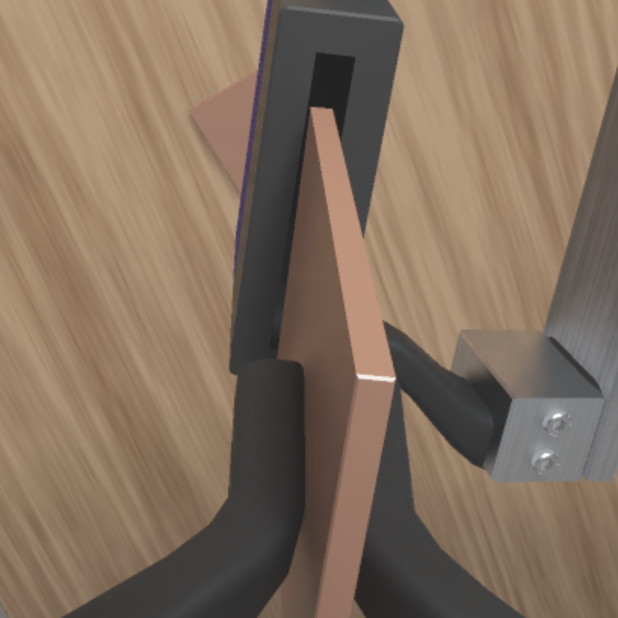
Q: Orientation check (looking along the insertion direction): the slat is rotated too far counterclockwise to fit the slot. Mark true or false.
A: True
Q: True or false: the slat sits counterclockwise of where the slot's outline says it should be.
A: True.
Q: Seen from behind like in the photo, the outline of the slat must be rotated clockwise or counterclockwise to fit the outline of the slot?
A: clockwise
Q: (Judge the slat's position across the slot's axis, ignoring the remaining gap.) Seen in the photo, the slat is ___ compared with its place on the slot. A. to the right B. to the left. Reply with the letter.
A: B
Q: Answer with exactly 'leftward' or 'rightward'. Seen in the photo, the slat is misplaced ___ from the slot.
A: leftward
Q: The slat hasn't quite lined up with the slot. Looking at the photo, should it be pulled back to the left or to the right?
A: It should be pulled back to the right.
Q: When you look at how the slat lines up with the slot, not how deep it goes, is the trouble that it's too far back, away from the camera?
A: Yes
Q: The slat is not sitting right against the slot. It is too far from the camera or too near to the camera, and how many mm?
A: Too far from the camera, by 5.1 mm.
